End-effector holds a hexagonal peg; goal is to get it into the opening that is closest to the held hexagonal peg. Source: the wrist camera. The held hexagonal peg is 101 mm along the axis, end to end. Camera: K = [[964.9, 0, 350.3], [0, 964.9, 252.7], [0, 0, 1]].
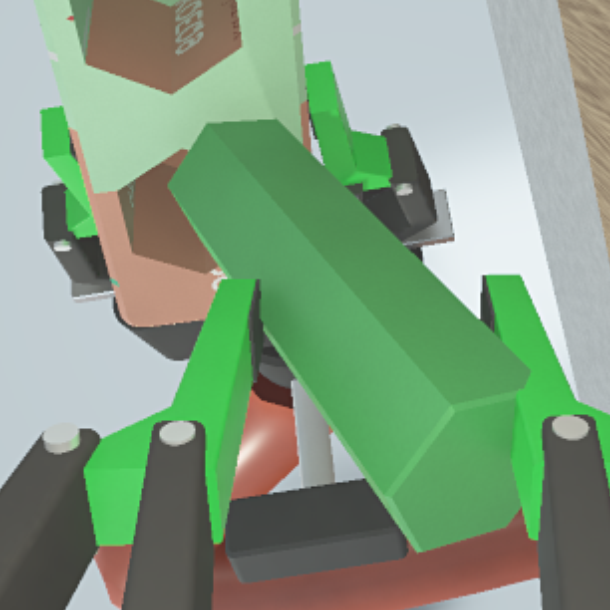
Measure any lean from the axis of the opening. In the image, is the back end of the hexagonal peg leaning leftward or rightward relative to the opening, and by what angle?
Rightward, 18°

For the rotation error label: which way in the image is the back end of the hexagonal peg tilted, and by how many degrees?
Right, 18°

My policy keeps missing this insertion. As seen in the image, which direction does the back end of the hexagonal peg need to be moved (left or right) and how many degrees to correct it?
Left, 18 degrees

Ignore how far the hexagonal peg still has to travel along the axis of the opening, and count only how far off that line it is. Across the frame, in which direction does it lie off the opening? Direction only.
right

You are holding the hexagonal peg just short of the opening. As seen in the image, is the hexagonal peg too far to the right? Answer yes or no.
Yes

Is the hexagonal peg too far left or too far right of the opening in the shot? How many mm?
Right, 10 mm

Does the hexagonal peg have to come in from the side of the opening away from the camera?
No

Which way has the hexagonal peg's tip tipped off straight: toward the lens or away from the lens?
Away from the lens, by 7°.

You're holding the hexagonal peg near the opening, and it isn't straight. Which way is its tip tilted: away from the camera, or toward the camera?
away

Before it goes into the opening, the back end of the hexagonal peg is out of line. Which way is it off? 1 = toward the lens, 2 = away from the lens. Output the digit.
1

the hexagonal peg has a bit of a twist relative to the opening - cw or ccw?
ccw

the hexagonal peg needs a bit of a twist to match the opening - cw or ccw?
cw

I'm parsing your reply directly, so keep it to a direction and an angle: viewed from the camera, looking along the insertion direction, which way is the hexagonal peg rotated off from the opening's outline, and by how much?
counterclockwise 17°
